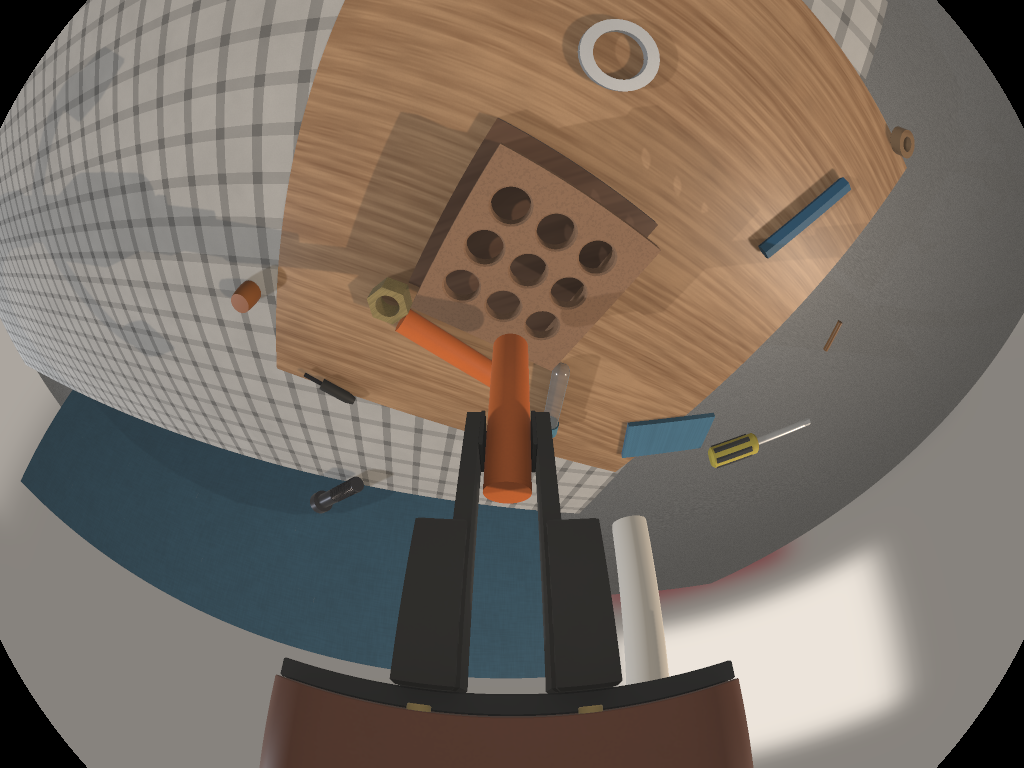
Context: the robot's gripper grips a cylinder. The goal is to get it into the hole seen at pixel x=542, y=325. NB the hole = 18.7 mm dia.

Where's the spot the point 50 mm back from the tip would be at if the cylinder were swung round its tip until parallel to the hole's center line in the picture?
(509, 423)
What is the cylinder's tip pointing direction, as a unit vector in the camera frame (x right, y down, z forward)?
[0.01, -0.72, 0.70]
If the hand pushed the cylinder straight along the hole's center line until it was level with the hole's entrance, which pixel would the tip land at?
(510, 326)
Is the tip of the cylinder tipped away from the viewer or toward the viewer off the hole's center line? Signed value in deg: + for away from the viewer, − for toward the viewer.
0
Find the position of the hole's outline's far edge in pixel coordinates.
(542, 339)
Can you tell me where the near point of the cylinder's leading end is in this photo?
(509, 333)
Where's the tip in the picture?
(510, 347)
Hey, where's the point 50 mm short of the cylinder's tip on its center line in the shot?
(508, 423)
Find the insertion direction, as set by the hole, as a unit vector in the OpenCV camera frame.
[0.00, -0.71, 0.70]
